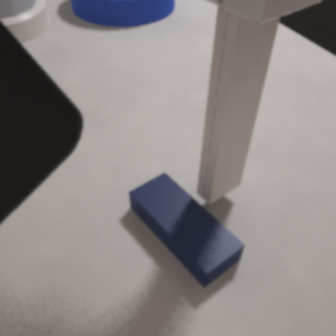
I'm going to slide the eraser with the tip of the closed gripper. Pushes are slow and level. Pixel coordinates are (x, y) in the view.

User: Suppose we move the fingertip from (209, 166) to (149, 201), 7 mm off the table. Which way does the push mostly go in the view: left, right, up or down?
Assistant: left

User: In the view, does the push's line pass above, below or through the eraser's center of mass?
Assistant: Above it

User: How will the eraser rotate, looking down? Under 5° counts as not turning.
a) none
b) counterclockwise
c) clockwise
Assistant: b
